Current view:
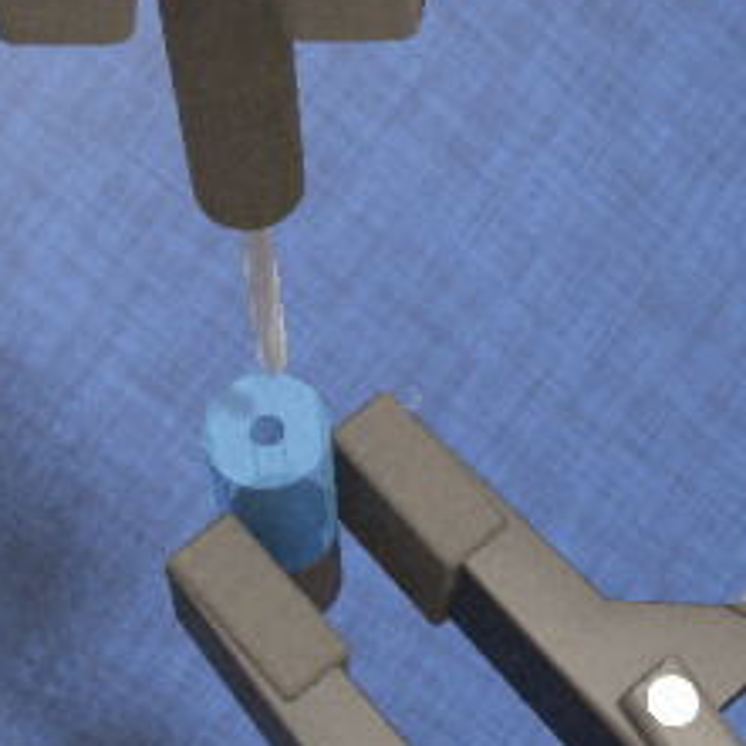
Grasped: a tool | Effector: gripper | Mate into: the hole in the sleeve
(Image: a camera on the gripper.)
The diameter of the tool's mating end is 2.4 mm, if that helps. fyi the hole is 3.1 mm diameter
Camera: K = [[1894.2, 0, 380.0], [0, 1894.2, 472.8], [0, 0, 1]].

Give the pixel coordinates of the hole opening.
(266, 429)

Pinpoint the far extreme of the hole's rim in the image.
(263, 414)

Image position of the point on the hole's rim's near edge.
(268, 445)

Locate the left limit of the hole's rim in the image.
(248, 432)

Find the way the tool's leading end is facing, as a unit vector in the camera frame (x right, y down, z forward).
[0.01, 0.41, 0.91]

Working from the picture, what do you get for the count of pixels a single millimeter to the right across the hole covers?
11.1

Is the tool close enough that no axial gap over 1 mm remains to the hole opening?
no

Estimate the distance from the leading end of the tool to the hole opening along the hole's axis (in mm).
10 mm

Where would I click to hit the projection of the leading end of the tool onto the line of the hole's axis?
(258, 378)

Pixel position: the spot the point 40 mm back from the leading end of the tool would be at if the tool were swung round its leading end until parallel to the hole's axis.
(238, 103)

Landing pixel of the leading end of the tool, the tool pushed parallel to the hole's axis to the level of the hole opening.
(282, 429)

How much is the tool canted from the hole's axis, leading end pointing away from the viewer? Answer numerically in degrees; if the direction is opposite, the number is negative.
0
